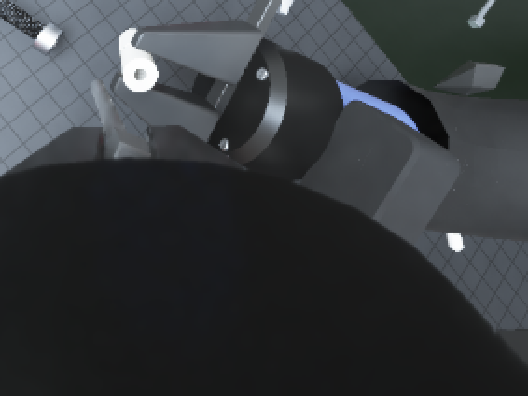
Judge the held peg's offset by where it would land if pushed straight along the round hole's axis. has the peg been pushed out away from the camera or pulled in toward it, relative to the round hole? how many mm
pulled in toward the camera, 4 mm
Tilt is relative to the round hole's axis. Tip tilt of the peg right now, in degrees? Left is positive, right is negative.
+7°
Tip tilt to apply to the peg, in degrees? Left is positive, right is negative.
-7°
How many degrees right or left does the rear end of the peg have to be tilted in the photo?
7° left.
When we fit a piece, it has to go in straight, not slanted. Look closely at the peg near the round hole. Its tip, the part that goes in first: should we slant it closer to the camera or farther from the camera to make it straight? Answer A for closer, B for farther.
A
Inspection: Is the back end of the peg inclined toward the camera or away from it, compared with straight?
The back end is inclined 7° toward the camera.
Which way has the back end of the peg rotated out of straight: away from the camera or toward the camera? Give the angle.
Toward the camera, 7°
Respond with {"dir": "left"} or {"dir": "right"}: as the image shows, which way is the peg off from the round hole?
{"dir": "left"}
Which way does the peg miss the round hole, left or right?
left
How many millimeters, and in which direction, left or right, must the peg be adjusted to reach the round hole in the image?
15 mm, right
